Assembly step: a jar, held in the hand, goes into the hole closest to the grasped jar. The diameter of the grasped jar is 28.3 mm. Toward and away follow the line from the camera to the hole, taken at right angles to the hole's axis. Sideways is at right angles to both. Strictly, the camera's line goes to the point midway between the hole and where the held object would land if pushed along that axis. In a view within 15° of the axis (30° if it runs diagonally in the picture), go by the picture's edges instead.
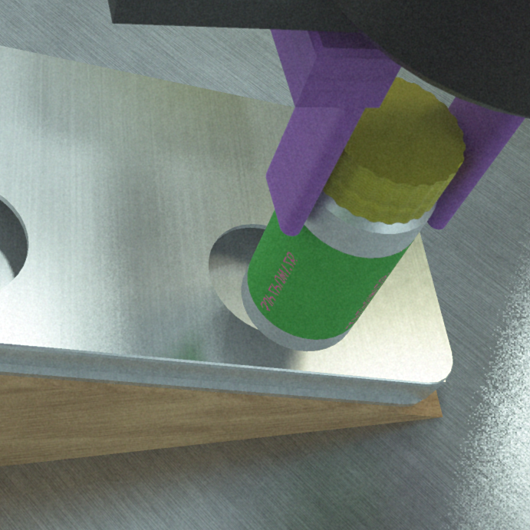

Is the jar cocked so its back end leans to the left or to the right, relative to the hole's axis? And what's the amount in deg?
5 degrees left

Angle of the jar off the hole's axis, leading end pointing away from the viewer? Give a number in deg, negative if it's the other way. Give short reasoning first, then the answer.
If it were straight, the jar would be seen about 42° from end-on
It's seen about 36° from end-on
Its back end leans 42 - 36 = 6° toward the viewer, so its leading end points away from the viewer
=> 6

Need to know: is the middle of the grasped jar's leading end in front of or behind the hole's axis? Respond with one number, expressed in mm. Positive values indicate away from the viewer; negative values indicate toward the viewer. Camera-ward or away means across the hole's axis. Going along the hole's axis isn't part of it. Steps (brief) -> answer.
Leading end at (296, 302), hole at (270, 277)
Gap along the axis ≈ 10.1 mm
Pushed straight in, it lands at (279, 323)
Its miss has a component of 31.0 px toward the viewer
Scale that way ≈ 3.02 px/mm
Offset = 31.0 / 3.02 = 10.3 mm
=> -10.3

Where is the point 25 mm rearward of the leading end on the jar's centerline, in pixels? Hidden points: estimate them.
(330, 244)

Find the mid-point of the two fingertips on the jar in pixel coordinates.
(357, 199)

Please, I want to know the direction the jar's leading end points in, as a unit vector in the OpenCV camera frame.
[-0.26, 0.55, 0.79]

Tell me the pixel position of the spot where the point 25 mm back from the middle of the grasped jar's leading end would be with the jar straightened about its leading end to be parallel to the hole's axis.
(343, 243)
